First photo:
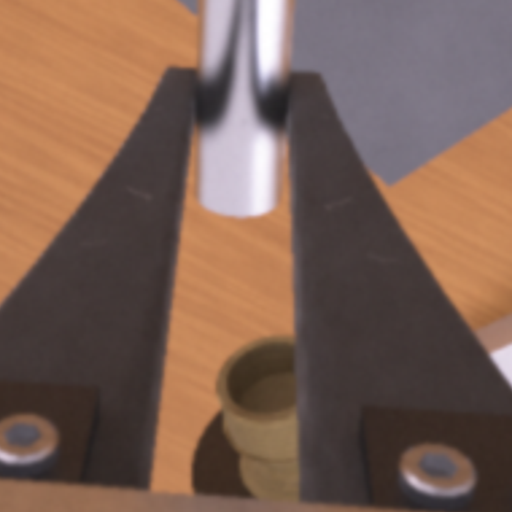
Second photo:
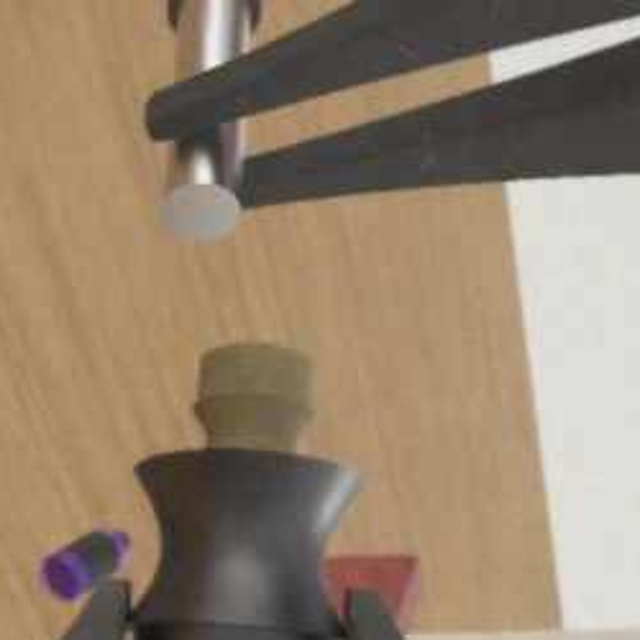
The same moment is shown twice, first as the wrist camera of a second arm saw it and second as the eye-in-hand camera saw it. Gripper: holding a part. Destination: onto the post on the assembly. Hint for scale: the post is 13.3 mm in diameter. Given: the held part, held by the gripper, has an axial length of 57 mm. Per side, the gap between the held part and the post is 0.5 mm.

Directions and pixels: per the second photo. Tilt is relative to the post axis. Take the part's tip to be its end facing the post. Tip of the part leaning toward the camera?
Yes
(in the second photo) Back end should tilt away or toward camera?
toward
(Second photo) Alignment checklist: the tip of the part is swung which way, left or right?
right
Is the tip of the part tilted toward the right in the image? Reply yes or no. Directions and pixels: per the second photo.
yes
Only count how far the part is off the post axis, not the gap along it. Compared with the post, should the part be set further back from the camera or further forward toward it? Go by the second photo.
Further forward
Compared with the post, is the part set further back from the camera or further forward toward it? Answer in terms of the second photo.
Further back
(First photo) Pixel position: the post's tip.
(237, 192)
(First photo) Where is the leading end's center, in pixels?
(271, 376)
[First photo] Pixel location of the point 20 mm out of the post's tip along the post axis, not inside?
(233, 299)
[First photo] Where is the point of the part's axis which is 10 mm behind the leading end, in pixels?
(285, 419)
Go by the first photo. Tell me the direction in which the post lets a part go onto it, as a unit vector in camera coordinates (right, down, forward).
[-0.01, -0.88, -0.47]
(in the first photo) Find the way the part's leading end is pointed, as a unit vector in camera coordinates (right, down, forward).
[-0.30, -0.80, -0.52]
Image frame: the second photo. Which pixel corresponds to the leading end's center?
(256, 362)
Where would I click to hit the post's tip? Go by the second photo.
(201, 212)
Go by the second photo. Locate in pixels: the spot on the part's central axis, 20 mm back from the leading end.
(246, 484)
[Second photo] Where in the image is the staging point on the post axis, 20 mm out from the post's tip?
(194, 307)
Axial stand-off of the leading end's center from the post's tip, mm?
27.6 mm
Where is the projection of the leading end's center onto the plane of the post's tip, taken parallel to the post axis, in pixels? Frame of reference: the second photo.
(261, 228)
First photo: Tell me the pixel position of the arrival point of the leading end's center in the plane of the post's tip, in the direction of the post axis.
(281, 226)
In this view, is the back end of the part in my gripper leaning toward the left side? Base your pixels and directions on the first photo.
No
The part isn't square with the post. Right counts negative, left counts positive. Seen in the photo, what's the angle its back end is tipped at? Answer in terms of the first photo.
-16°
